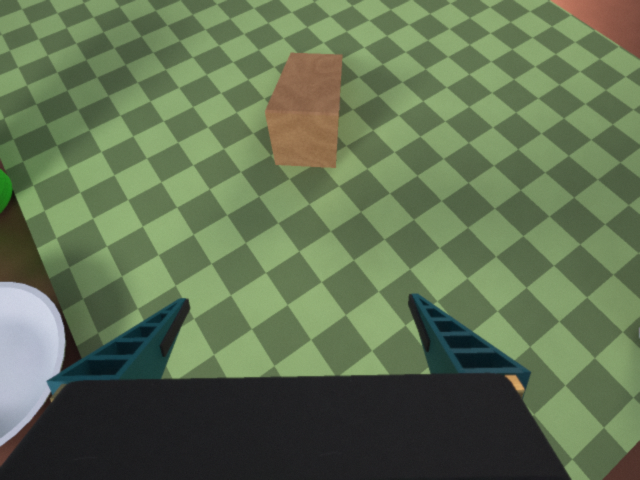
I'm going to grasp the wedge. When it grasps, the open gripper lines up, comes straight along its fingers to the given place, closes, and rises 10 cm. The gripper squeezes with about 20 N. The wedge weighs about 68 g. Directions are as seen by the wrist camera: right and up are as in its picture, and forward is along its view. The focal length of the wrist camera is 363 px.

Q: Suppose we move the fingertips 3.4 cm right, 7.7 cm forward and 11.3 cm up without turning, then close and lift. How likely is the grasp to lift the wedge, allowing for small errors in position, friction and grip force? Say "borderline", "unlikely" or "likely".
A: unlikely

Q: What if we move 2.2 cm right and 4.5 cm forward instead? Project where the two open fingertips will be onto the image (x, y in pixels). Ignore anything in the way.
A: [258, 289] and [428, 285]

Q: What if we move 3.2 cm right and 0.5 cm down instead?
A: [262, 315] and [480, 311]

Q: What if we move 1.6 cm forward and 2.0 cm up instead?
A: [201, 255] and [400, 251]

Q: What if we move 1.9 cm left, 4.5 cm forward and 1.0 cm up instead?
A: [185, 270] and [355, 267]
